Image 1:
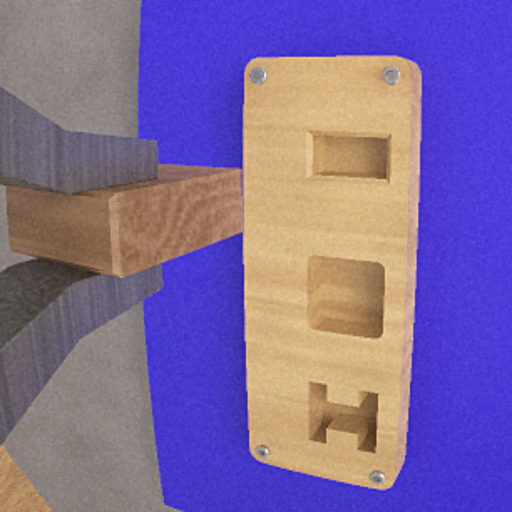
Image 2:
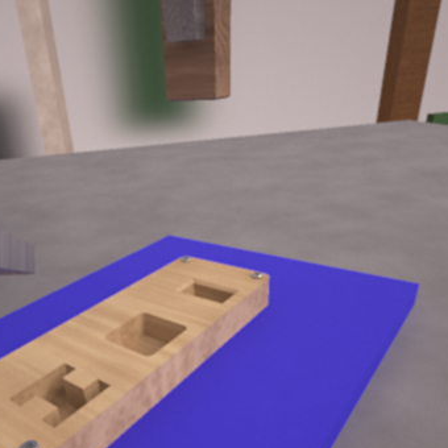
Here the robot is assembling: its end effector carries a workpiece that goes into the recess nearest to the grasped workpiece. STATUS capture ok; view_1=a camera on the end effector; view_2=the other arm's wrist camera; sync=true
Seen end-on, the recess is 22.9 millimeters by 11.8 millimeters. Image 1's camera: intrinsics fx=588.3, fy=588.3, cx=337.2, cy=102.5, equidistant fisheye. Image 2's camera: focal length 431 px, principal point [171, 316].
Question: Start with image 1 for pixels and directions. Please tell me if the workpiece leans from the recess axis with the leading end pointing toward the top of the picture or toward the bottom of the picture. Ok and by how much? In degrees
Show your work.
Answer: Leading end at [189, 195]
30 mm back along its center line: [60, 224]
If it were straight, that would be at [60, 224]
The difference has a component of 0.0 px toward the top of the picture
At about 7.85 px/mm, that's 0.0 / 7.85 = 0.0 mm
Its back end leans asin(0.0 / 30) = 0° that way
So: 0 degrees

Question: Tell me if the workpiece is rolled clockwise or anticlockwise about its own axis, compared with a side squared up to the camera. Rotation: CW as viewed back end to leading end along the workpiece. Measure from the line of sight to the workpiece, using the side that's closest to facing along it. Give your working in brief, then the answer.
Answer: Across its leading end, its midline runs from [189, 169] to [190, 220]
Square to the camera, that would run from [183, 169] to [196, 220]
So it's rolled about 15° clockwise
So: clockwise

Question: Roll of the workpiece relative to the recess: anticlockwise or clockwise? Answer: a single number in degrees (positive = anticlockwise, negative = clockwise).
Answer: 1
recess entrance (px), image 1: [347, 157]
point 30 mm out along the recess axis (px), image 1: [306, 167]
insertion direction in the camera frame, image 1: [0.34, 0.00, 0.94]
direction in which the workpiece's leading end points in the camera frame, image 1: [0.34, 0.00, 0.94]
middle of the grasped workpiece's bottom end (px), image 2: [198, 99]
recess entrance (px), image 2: [206, 290]
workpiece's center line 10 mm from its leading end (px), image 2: [197, 67]
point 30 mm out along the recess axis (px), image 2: [204, 226]
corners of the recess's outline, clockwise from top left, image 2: [178, 289], [193, 280], [235, 290], [221, 301]
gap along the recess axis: 77.6 mm
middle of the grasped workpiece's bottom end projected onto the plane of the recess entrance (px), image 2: [204, 289]
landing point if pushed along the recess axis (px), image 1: [343, 157]

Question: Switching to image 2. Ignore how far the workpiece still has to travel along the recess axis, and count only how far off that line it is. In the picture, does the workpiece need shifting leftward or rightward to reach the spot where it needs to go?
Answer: It needs shifting rightward.
